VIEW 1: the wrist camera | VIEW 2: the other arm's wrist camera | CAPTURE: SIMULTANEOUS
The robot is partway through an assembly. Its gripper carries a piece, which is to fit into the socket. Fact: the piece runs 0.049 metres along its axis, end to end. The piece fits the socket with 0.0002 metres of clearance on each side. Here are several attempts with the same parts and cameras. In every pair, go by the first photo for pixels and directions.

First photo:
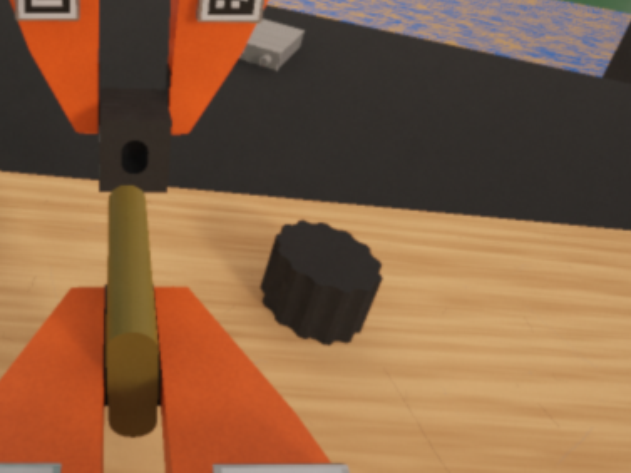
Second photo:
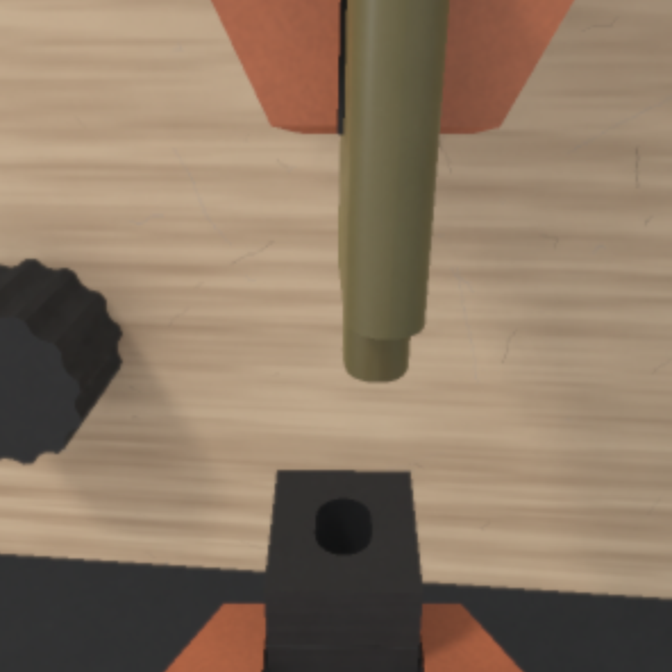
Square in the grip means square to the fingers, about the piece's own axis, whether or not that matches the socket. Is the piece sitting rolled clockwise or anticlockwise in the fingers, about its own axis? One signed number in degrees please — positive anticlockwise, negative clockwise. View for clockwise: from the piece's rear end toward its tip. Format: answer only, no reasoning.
0

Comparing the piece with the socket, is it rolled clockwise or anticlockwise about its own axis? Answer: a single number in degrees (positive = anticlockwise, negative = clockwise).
+3

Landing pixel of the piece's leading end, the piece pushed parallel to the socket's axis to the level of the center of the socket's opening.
[122, 148]

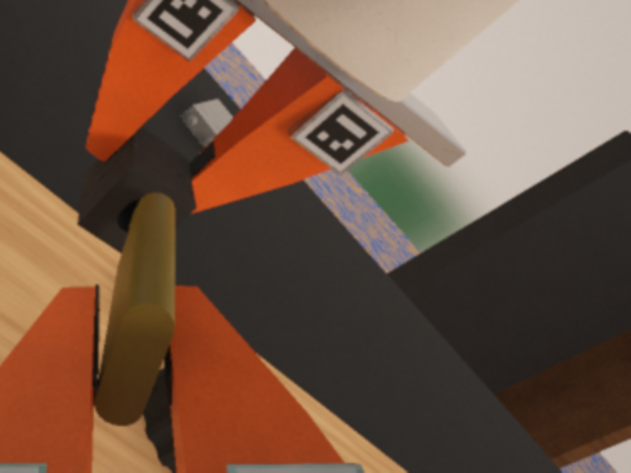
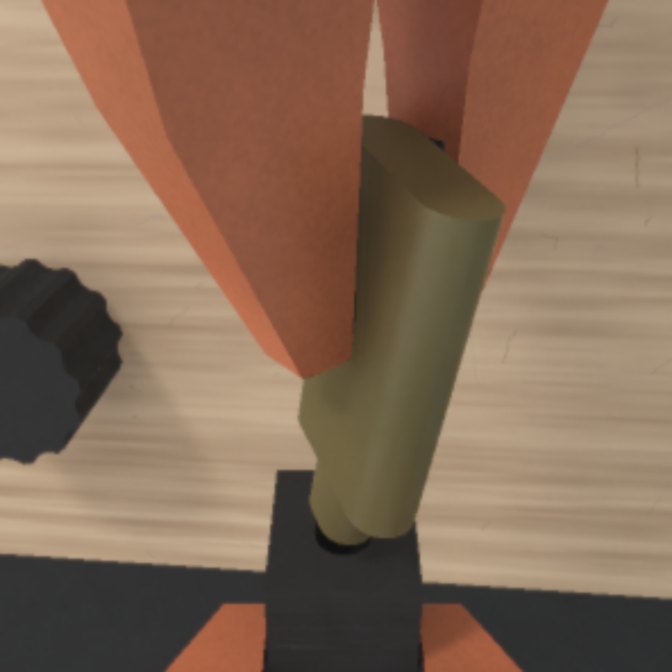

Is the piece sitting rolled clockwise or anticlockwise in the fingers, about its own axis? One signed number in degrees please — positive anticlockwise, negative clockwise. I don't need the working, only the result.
-17

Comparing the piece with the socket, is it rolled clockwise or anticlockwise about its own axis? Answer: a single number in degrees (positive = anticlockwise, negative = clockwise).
+22

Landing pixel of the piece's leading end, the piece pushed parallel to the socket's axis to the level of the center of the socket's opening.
[146, 207]

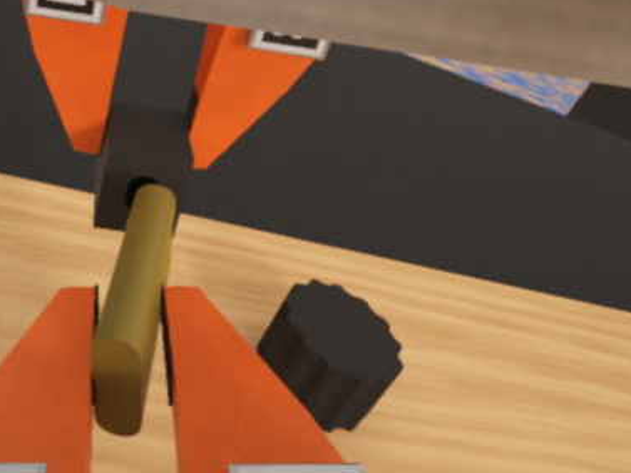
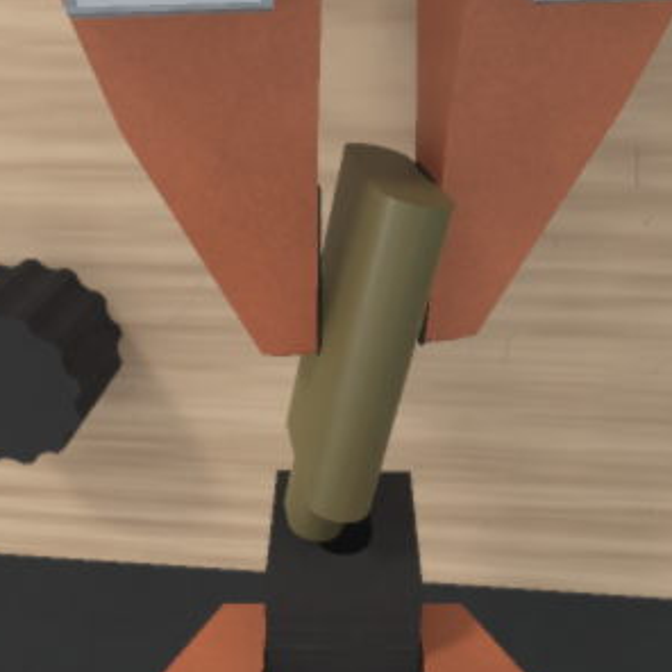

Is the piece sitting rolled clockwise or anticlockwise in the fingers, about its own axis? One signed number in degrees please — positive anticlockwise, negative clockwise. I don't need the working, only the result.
0

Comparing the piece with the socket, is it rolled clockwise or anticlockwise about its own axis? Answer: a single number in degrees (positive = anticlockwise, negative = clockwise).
+11

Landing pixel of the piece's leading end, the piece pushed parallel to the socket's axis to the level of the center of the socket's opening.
[159, 200]

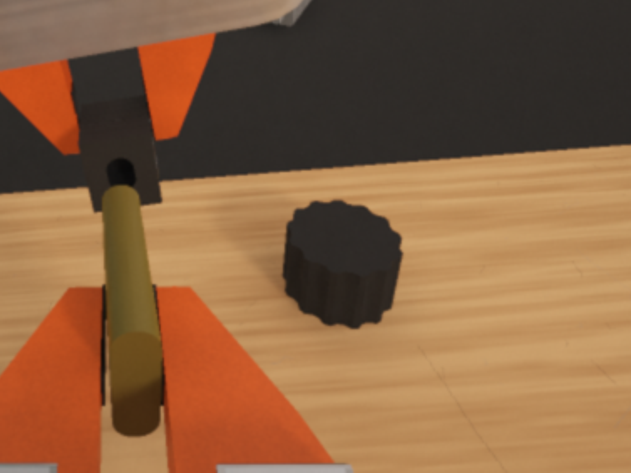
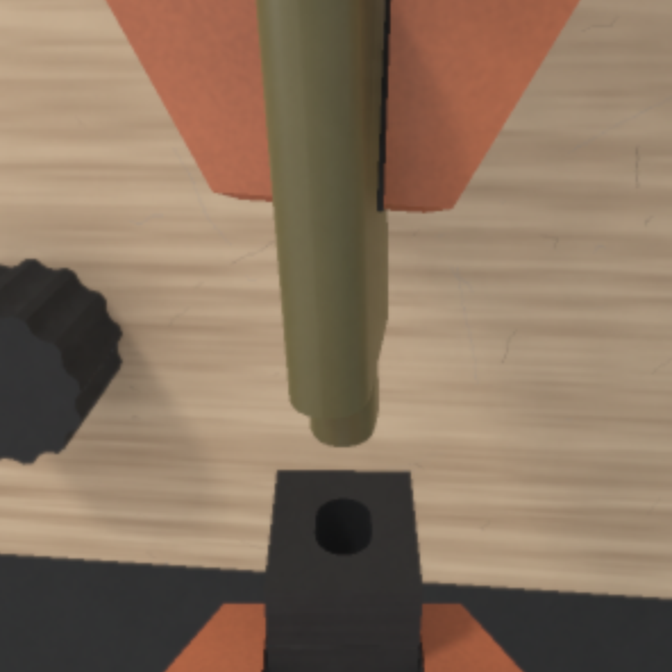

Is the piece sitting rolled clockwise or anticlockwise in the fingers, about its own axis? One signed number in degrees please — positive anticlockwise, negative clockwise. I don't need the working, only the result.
0

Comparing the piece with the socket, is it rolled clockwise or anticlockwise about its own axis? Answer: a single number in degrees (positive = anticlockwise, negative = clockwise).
-9

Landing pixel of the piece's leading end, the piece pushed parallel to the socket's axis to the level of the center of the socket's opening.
[117, 155]

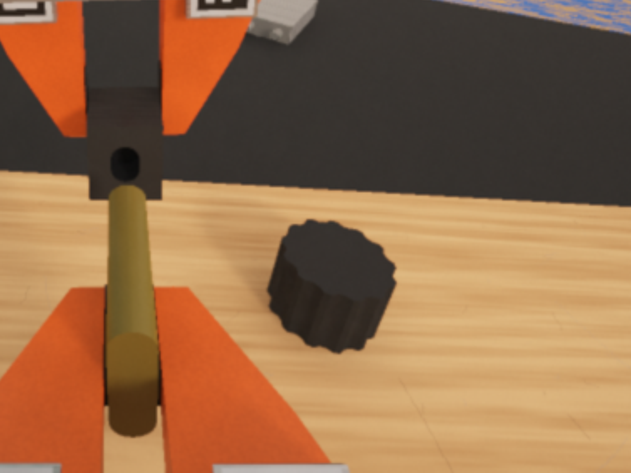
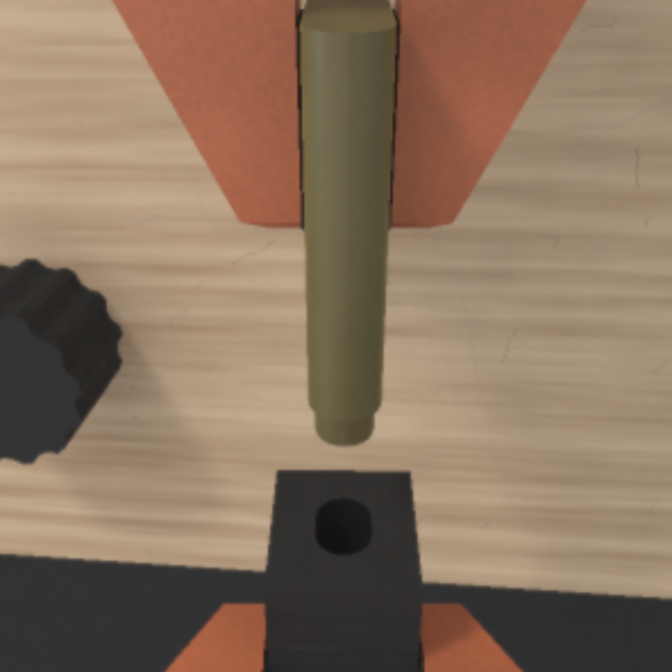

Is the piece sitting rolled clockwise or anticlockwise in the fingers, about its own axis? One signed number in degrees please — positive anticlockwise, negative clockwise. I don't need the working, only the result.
0

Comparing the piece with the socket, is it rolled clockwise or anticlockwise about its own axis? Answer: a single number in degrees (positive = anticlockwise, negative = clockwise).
0

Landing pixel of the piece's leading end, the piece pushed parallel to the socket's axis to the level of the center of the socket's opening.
[125, 164]
